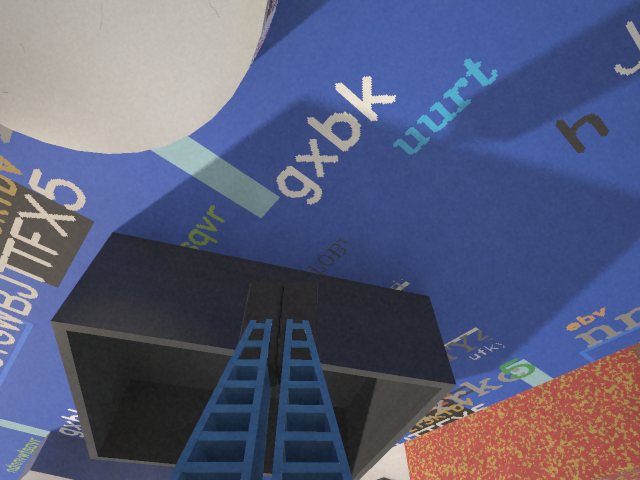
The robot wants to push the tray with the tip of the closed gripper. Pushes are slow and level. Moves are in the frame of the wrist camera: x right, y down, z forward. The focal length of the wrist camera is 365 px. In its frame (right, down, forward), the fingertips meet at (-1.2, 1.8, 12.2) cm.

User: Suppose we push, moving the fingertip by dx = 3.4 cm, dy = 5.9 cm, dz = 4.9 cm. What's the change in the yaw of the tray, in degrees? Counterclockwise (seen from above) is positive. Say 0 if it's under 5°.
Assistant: -29

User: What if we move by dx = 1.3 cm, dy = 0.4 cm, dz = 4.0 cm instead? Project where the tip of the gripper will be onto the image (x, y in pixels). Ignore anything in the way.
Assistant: (321, 289)
